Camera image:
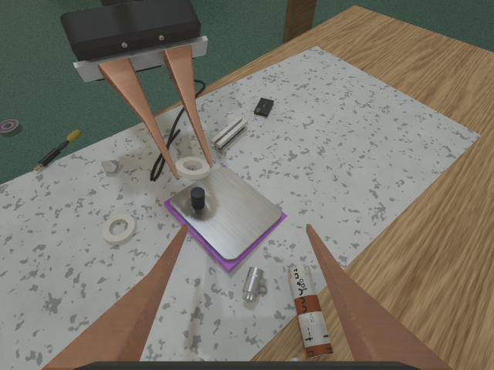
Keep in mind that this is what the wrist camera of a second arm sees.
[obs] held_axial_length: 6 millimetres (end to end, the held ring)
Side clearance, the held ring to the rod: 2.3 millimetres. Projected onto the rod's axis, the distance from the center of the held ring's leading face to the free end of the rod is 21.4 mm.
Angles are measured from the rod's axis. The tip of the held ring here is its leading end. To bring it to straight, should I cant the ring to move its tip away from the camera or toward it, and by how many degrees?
Tip away from the camera, 14°
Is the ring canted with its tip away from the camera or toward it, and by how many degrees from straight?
Tip toward the camera, 14°
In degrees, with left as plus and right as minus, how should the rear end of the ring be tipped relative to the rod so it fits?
+6°
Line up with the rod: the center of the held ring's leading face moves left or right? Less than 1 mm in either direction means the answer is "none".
Right
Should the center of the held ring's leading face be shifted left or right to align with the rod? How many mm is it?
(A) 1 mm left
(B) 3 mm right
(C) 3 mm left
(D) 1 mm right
B
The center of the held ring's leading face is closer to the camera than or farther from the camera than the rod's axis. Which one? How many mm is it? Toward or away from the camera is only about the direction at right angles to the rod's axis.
11 mm farther
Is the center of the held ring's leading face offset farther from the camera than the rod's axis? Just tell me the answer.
Yes
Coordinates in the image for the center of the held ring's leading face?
(192, 170)
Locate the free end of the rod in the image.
(197, 192)
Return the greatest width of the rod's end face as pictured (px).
14
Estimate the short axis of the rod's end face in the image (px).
11
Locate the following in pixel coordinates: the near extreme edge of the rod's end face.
(198, 198)
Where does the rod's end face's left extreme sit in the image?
(190, 192)
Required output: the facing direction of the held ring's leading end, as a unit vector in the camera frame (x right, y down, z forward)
[-0.17, 0.81, 0.57]
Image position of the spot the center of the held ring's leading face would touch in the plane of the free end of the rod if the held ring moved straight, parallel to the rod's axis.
(193, 184)
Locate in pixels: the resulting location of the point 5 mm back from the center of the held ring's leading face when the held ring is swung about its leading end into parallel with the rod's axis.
(192, 166)
